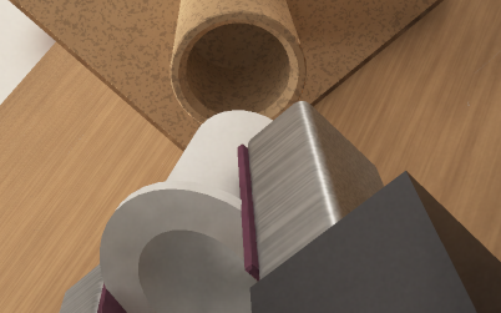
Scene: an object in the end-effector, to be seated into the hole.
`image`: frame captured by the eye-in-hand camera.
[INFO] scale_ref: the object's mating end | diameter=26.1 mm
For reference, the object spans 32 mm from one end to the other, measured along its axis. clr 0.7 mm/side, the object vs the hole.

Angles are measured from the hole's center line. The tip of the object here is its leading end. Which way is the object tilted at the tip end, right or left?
Right
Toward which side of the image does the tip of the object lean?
Right
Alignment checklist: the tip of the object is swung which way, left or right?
right
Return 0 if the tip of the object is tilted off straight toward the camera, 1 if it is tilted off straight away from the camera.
1
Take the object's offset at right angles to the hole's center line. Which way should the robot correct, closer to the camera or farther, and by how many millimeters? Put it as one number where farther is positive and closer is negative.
-6.5 mm
